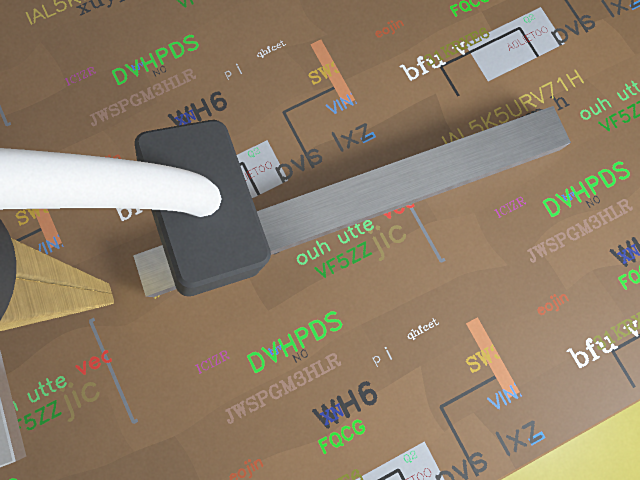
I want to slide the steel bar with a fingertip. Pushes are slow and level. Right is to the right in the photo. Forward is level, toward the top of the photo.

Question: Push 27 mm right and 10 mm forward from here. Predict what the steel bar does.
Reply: It slides along with almost no turn.
